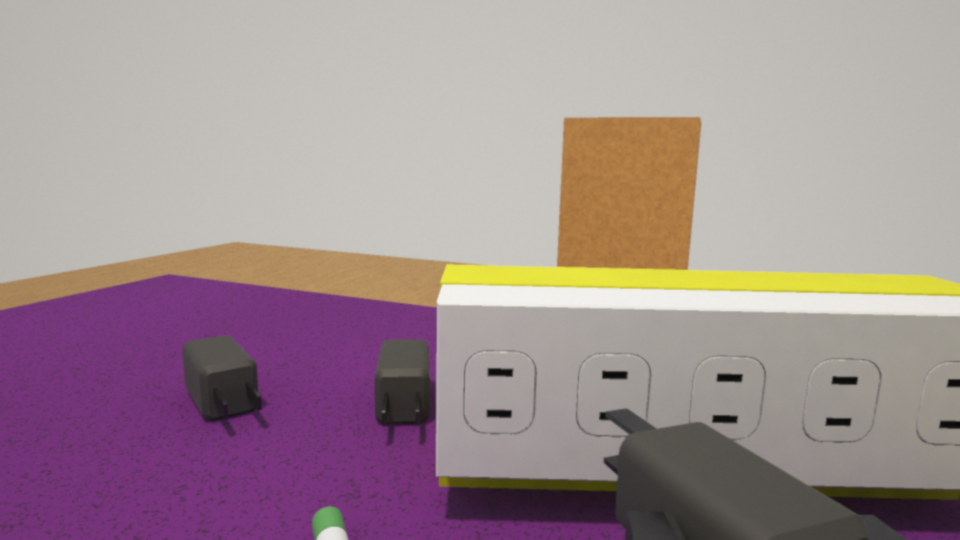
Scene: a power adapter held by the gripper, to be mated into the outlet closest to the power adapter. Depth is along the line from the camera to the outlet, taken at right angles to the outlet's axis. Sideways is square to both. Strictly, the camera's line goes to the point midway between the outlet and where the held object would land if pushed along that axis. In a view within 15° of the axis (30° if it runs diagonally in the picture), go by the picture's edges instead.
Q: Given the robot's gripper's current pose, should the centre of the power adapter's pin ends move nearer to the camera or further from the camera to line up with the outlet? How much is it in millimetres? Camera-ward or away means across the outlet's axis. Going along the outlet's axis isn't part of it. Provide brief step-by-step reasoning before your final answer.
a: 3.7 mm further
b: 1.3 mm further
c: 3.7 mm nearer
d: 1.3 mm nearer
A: Tip at [614, 434], outlet at [613, 395]
Gap along the axis ≈ 17.6 mm
Pushed straight in, it lands at [601, 406]
Its miss has a component of 4.2 px further from the camera
Scale that way ≈ 3.23 px/mm
Offset = 4.2 / 3.23 = 1.3 mm
=> d
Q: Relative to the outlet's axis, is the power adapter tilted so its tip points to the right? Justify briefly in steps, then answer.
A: Tip at [614, 434]
30 mm back along its center line: [692, 496]
If it were straight, that would be at [645, 503]
The difference has a component of 45.7 px to the right
At about 4.8 px/mm, that's 45.7 / 4.8 = 9.5 mm
Its back end leans asin(9.5 / 30) = 18° that way, so its tip points to the left
=> No
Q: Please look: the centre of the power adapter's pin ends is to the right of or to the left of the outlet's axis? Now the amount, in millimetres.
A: Left, 4.4 mm
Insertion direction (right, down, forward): [0.01, -0.20, 0.98]
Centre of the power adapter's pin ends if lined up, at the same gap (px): [627, 423]
